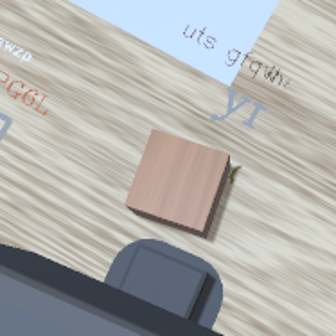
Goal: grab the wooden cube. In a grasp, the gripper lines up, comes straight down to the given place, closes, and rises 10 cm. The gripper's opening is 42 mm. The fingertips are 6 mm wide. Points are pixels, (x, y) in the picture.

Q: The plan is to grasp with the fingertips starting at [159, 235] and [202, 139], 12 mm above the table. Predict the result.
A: It's held firmly, and lifts cleanly.
